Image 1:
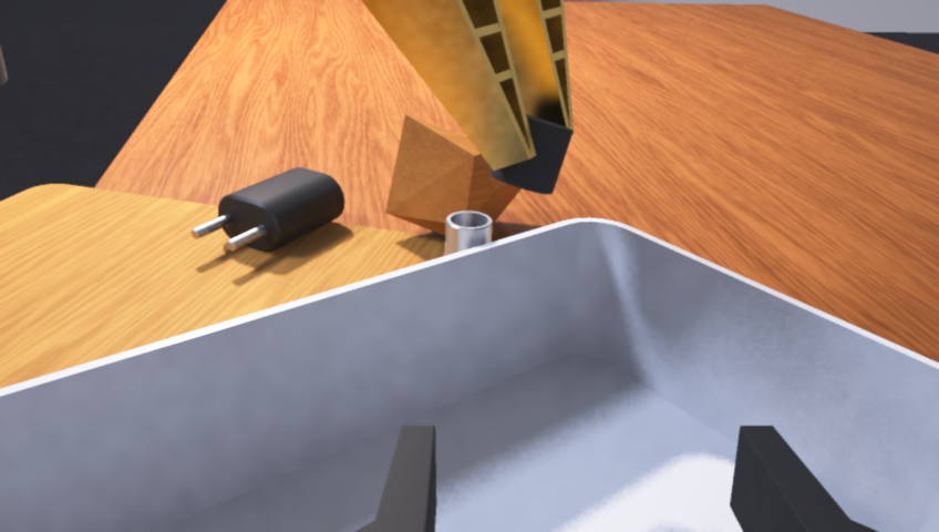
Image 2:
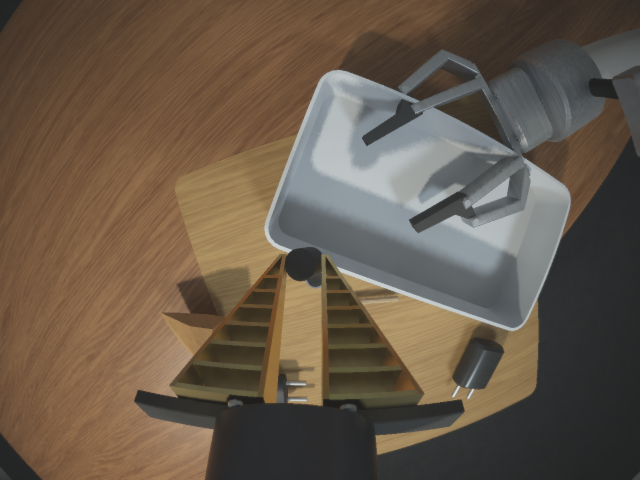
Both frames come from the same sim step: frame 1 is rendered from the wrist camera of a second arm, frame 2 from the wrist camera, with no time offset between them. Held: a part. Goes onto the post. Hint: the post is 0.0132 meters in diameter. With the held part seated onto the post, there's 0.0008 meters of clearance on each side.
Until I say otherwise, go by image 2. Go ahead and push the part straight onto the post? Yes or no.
No. Tilt the part's back end 17 degrees right and 7 degrees toward the bottom of the picture, pivoting on its leading end. Move the part 2.7 mm right and 14.1 mm toward the bottom of the picture. Then guide it straight on.
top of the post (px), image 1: (469, 219)
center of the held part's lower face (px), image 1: (521, 184)
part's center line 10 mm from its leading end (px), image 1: (532, 148)
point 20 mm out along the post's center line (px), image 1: (472, 151)
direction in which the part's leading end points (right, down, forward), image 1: [-0.29, 0.92, 0.25]
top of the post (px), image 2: (315, 278)
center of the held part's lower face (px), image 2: (310, 261)
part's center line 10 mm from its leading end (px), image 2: (304, 263)
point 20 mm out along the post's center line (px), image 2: (314, 288)
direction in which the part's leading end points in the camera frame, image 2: [0.32, -0.01, 0.95]
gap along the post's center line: 13.1 mm
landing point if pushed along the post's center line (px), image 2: (311, 257)
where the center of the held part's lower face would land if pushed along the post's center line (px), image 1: (517, 228)
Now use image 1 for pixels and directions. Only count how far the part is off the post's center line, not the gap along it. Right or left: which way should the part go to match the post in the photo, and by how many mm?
Left, 13.7 mm
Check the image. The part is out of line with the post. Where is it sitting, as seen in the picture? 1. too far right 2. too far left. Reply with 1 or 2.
1
